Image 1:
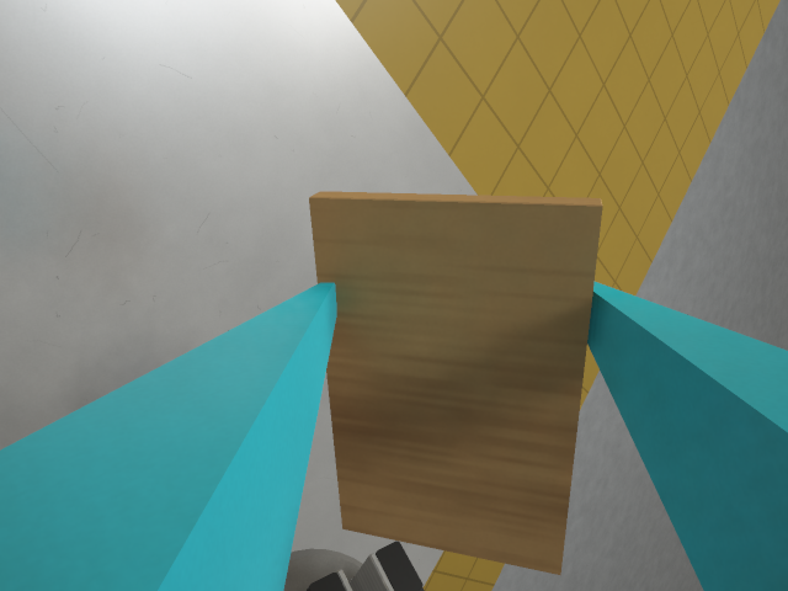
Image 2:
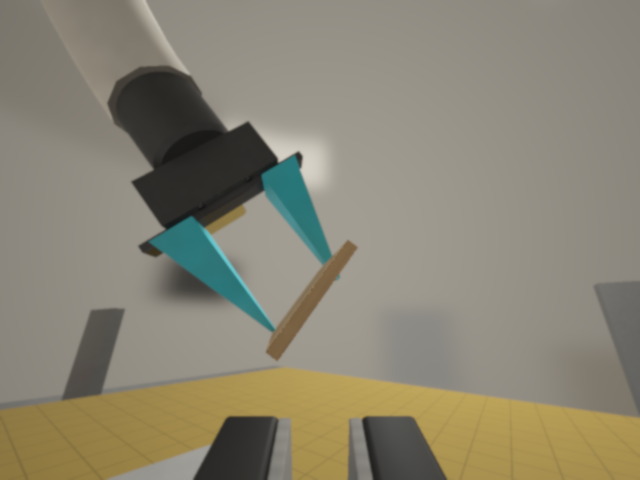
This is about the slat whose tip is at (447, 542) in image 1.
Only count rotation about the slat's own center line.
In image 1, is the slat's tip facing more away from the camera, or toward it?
Away

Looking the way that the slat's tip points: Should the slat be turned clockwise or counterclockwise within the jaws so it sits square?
Counterclockwise
